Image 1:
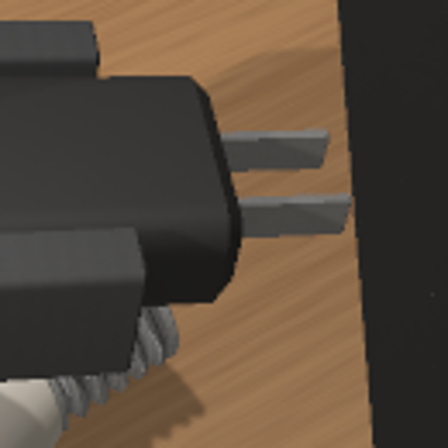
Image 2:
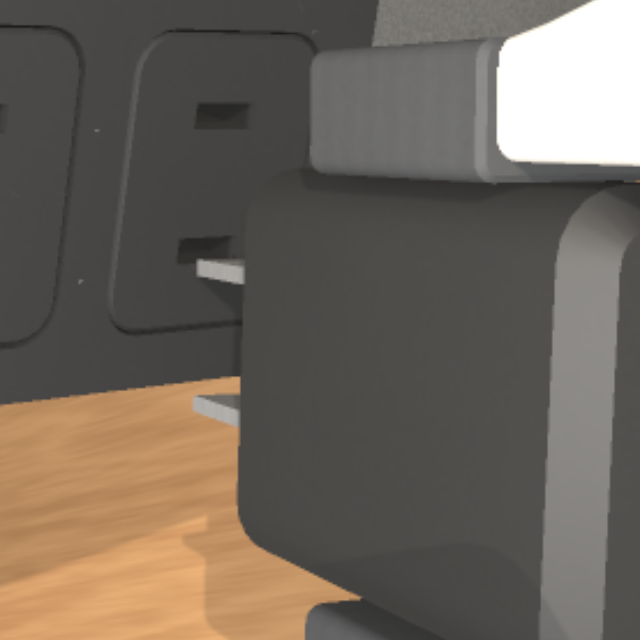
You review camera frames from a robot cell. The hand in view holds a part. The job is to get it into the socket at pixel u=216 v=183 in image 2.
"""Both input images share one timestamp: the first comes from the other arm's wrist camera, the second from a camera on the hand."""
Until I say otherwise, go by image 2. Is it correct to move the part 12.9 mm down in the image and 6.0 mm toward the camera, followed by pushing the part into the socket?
No. That move goes the wrong way. Swing the part's back end 5° down in the image and 18° away from the camera, pivoting on its leading end. Move the part 12.9 mm up in the image and 6.0 mm toward the camera. Then push it straight in.
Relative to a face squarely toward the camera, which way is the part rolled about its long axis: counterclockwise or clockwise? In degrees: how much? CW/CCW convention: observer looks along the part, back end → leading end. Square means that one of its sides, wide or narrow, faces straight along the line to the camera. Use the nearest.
14° counterclockwise
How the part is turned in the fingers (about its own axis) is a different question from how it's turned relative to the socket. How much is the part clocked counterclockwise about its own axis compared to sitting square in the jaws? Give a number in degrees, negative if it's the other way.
-2
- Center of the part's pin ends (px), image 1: [336, 180]
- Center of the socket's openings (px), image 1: [356, 247]
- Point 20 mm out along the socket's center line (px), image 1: [206, 260]
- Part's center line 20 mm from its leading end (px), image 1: [196, 185]
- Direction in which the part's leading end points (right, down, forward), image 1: [0.93, 0.02, 0.36]
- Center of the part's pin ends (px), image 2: [224, 334]
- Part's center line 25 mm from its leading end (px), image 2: [367, 371]
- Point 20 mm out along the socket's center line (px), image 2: [376, 236]
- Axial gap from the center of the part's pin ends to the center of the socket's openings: 2.1 mm
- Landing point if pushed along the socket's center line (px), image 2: [209, 328]
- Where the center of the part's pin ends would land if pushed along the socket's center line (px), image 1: [351, 179]
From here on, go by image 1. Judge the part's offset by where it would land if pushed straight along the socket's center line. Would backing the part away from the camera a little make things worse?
Yes
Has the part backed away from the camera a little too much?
Yes
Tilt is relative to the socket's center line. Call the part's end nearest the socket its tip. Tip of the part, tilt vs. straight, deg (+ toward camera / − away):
-19°
